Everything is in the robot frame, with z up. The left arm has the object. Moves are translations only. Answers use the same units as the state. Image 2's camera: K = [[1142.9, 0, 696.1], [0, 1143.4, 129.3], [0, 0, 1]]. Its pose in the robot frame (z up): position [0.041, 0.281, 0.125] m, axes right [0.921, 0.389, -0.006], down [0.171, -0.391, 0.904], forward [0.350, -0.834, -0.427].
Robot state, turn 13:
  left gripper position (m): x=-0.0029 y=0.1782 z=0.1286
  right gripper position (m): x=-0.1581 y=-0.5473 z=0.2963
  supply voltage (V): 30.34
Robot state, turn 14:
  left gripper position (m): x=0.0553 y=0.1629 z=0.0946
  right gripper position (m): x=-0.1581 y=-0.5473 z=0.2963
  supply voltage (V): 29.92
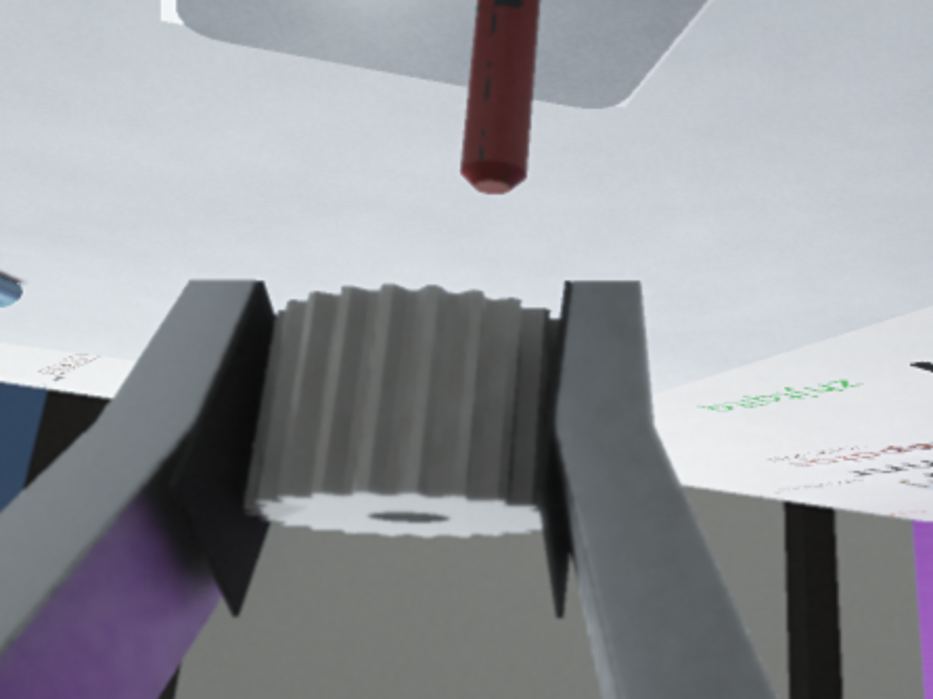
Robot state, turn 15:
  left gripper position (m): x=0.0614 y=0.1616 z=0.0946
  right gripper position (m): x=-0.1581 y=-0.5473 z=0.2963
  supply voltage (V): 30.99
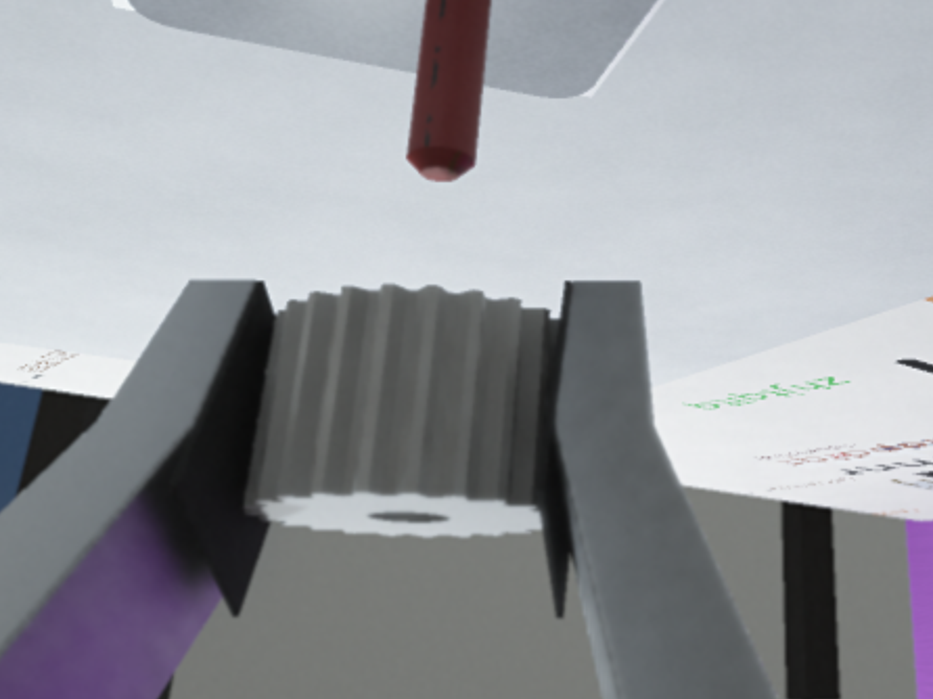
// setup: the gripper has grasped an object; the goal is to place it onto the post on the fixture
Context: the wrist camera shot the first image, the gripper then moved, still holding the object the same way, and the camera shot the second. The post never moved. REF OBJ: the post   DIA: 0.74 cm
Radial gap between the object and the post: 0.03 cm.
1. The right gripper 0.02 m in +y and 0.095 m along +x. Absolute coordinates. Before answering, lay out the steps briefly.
Now at x=-0.1581 y=-0.5473 z=0.2963
Move by x=0.0950 y=0.0200 z=0.0000
x: -0.1581 + 0.0950 = -0.0631
y: -0.5473 + 0.0200 = -0.5273
z: 0.2963 + 0.0000 = 0.2963
Answer: x=-0.0631 y=-0.5273 z=0.2963
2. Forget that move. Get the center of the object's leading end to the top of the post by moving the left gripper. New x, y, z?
x=0.0600 y=0.1656 z=0.0788
